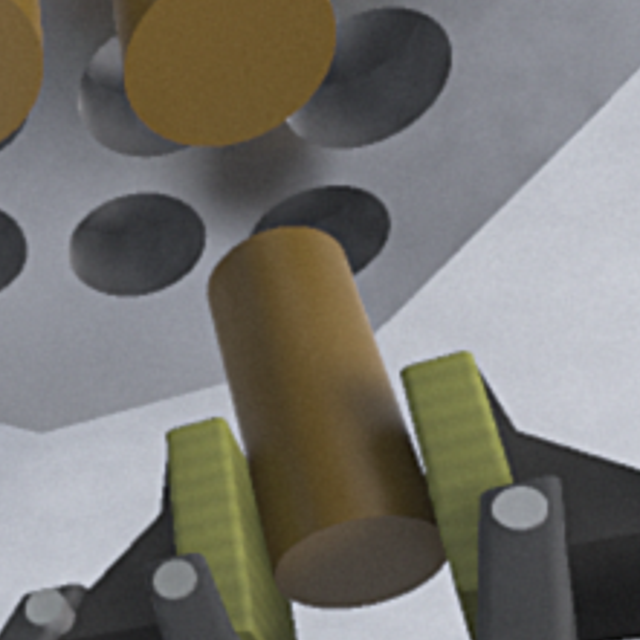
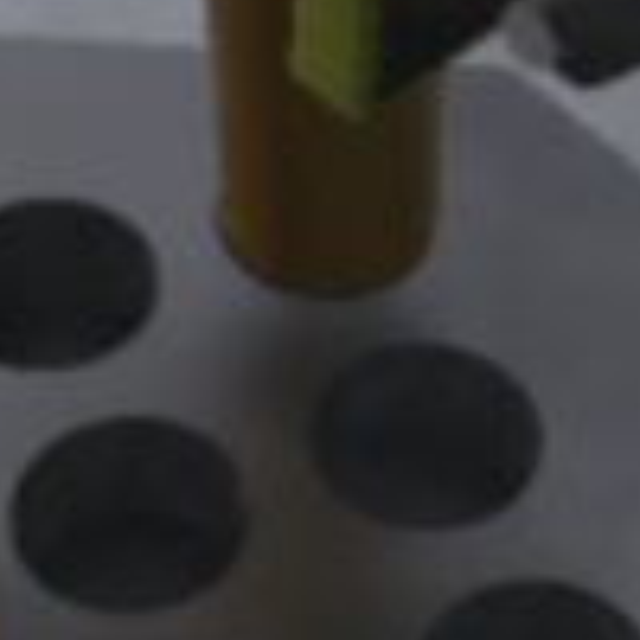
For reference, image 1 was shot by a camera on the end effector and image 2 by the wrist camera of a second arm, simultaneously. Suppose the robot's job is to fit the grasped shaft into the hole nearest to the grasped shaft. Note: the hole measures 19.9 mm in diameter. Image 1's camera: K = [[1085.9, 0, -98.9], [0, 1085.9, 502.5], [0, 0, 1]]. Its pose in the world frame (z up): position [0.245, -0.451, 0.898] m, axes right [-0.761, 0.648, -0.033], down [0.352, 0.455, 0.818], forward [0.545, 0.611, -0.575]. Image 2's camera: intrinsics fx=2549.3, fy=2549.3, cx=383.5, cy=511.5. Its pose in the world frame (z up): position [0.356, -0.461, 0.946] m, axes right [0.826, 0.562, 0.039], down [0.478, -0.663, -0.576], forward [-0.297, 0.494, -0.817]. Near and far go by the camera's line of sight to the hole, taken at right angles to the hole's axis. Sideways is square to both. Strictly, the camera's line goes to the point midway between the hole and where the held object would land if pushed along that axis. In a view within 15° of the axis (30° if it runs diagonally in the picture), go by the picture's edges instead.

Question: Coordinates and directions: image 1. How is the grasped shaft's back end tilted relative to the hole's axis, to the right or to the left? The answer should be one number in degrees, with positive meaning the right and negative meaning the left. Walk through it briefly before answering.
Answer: Leading end at [275, 281]
30 mm back along its center line: [325, 447]
If it were straight, that would be at [316, 454]
The difference has a component of 10.6 px to the right
At about 8.86 px/mm, that's 10.6 / 8.86 = 1.2 mm
Its back end leans asin(1.2 / 30) = 2° that way, so its leading end points to the left
=> 2
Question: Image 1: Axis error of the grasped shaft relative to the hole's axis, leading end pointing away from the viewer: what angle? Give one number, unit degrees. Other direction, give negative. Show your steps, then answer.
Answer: If it were straight, the grasped shaft would be seen about 46° from end-on
It's seen about 44° from end-on
Its back end leans 46 - 44 = 2° toward the viewer, so its leading end points away from the viewer
=> 2
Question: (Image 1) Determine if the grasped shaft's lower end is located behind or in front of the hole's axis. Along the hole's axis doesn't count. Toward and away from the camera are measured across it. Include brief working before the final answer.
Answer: Image 1: leading end at [275, 281], hole at [317, 241]
Image 2: leading end at [331, 206], hole at [326, 215]
Let g be the gap along the axis, d the offset away from image 1's camera, and s the offset to the right in image 1
s ≈ -6.5 mm
In image 1 it looks 3.4 mm out along the axis: 0.7 g + 0.71 d + 0.02 s = 3.4
In image 2 it looks 0.4 mm across the axis (right is positive): 0.74 d - 0.67 s = 0.4
Solving: g = 10.5 mm, d = -5.3 mm
=> in front
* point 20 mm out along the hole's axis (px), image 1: [345, 342]
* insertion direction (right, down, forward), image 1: [0.03, -0.82, 0.57]
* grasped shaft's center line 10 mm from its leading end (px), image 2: [328, 121]
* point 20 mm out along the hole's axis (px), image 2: [331, 53]
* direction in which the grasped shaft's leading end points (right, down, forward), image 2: [0.01, 0.59, 0.81]
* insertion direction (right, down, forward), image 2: [-0.04, 0.58, 0.82]
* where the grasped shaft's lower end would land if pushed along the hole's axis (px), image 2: [328, 288]
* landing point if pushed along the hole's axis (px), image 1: [263, 229]
